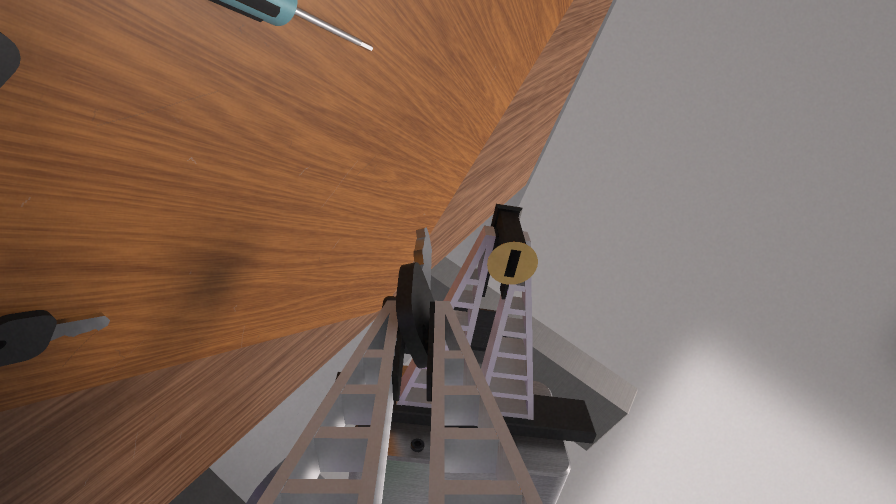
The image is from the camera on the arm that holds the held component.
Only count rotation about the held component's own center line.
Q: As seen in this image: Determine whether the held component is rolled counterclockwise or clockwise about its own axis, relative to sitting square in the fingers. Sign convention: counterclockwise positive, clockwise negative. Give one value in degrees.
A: 15
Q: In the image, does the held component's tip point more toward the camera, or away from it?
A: Away
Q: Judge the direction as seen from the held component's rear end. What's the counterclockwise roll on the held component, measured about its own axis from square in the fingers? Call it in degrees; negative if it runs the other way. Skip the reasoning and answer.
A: 15
